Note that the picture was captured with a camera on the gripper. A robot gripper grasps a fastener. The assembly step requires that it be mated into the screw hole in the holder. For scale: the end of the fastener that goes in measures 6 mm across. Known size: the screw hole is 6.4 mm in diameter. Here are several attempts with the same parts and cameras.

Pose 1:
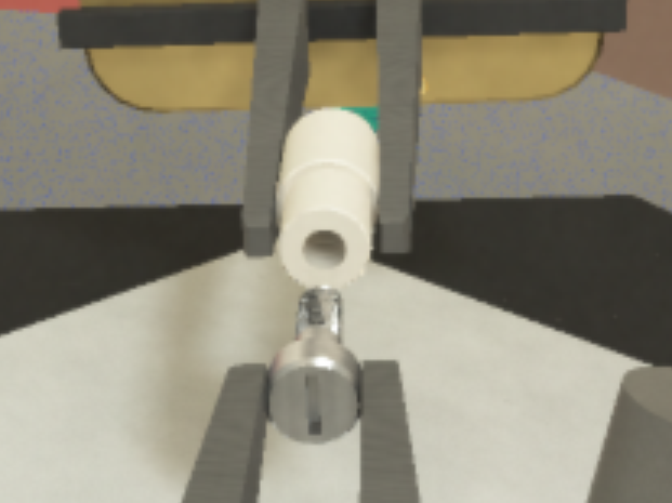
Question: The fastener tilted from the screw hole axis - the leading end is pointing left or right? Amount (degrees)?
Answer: 0 degrees
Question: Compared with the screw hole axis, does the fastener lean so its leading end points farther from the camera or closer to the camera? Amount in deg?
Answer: 0 degrees
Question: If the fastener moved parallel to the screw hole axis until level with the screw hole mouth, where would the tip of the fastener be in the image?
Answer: (325, 249)
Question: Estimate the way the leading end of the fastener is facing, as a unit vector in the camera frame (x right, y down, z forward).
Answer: [-0.01, -0.26, 0.97]

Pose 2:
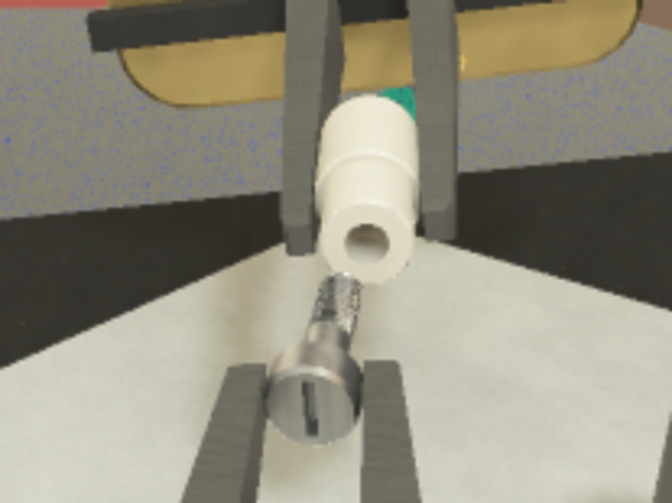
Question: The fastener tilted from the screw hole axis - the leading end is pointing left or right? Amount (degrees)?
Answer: right, 7 degrees
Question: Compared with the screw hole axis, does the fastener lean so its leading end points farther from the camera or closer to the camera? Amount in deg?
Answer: closer, 6 degrees
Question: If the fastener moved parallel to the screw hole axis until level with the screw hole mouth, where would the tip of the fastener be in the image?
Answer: (344, 246)
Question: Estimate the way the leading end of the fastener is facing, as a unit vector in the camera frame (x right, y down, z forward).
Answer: [0.13, -0.38, 0.92]

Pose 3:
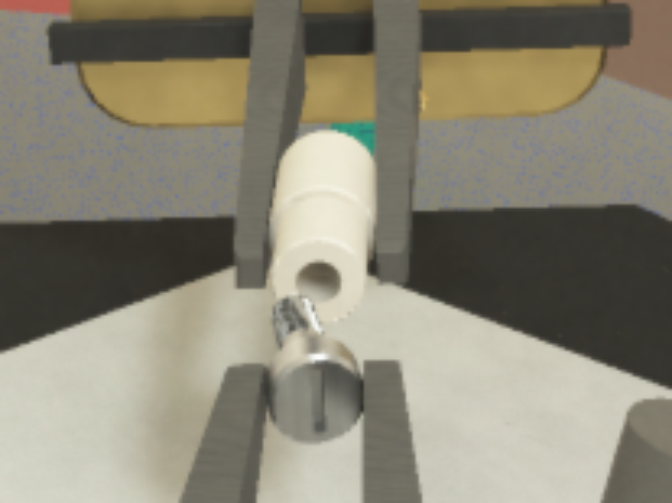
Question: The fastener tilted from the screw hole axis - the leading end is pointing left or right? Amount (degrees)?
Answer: left, 10 degrees
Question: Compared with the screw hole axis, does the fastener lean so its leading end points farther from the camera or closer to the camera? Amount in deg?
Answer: farther, 5 degrees
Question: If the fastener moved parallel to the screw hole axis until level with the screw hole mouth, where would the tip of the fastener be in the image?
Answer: (296, 281)
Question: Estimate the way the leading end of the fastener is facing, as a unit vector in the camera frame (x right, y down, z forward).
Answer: [-0.19, -0.19, 0.96]
